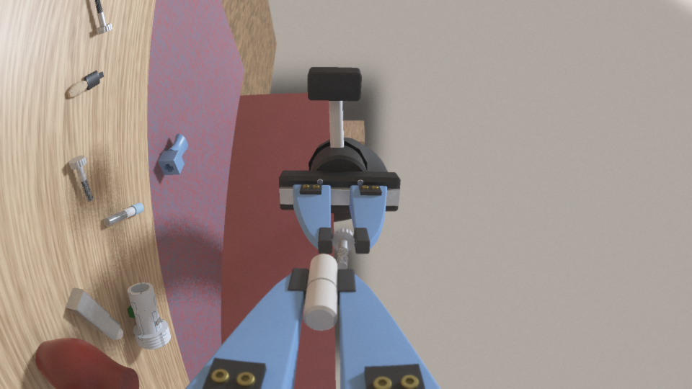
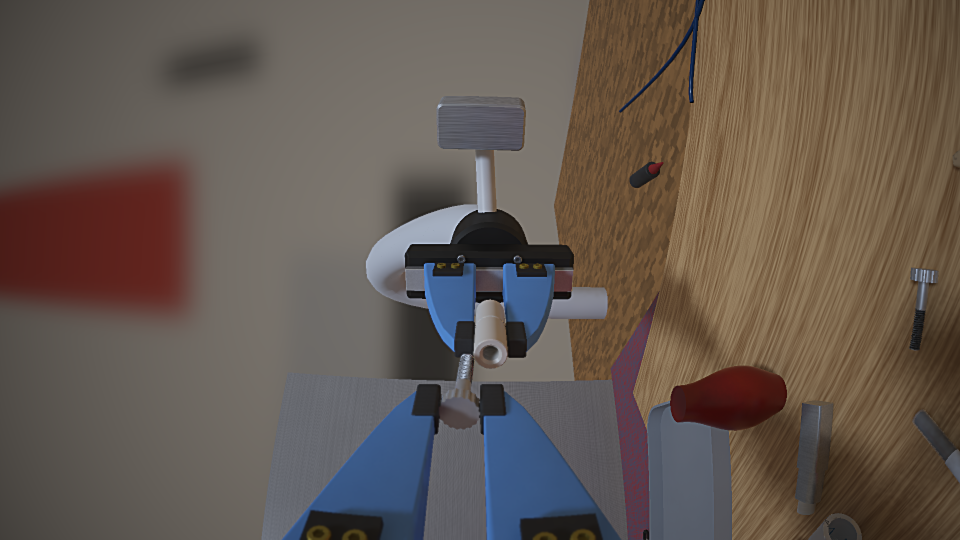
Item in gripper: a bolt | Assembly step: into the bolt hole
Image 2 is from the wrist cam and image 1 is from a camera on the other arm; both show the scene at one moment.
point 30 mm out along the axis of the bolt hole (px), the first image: (325, 239)
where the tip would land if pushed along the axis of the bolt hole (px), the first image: (341, 268)
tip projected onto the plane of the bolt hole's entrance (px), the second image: (467, 358)
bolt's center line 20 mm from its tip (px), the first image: (342, 249)
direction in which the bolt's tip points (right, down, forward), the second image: [0.06, -0.34, 0.94]
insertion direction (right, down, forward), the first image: [0.02, 0.32, -0.95]
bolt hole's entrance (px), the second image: (490, 354)
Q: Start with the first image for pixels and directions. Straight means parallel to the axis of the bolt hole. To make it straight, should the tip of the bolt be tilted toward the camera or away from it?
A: The tip should be tilted 2° away from the camera.
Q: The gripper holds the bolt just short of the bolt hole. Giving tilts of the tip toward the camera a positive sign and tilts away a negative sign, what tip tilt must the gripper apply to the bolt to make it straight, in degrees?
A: -2°
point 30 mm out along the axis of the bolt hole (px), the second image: (491, 396)
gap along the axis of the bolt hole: 1.2 mm
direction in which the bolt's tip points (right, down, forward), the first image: [-0.02, 0.29, -0.96]
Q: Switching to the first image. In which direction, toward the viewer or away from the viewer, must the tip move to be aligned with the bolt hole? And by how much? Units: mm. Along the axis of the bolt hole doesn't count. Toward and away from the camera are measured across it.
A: 1.5 mm toward
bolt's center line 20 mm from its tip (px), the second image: (463, 387)
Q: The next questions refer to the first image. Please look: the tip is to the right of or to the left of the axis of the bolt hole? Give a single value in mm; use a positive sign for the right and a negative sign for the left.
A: 9.5
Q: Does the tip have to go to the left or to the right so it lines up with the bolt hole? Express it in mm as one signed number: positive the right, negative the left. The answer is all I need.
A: -9.5
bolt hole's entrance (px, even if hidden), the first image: (323, 265)
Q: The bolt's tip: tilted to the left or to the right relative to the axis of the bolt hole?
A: left
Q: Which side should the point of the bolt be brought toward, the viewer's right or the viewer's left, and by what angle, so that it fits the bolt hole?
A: The viewer's right, 2°
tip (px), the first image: (341, 266)
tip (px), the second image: (467, 359)
